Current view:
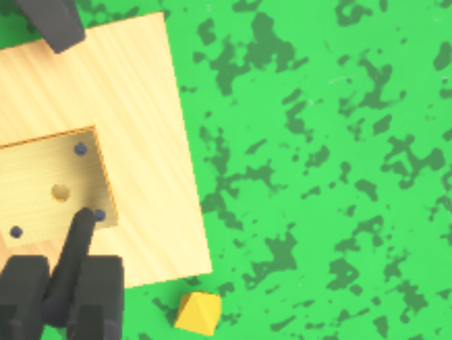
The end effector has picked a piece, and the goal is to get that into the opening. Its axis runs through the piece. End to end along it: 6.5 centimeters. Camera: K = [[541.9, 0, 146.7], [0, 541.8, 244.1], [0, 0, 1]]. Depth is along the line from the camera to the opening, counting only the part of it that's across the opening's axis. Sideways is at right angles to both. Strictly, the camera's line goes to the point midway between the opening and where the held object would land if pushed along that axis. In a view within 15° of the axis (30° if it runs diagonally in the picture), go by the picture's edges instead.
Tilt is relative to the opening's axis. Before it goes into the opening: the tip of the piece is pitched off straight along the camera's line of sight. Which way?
Away from the lens
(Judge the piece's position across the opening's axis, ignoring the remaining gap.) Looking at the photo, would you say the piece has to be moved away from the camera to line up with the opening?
No
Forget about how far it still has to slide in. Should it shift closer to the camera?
Yes
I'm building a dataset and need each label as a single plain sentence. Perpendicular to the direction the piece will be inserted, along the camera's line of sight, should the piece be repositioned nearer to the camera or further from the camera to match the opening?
It should be repositioned nearer to the camera.
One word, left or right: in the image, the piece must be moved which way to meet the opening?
left
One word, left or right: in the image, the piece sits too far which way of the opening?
right
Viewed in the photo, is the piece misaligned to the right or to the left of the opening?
Right
